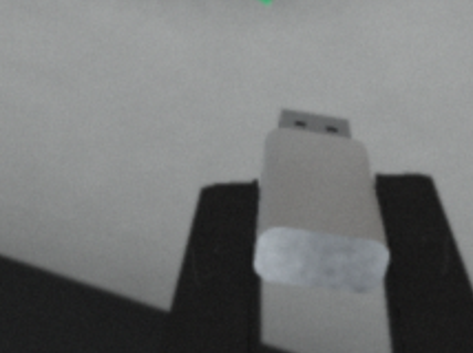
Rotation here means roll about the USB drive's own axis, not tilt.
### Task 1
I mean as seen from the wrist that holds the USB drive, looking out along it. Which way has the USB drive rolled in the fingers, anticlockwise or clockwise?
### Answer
Clockwise

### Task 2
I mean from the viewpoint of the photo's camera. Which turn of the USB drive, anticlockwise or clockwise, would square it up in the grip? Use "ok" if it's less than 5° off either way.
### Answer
Anticlockwise

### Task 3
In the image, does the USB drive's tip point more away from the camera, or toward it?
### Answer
Away

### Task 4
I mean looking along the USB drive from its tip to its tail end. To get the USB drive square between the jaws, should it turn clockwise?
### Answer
Yes
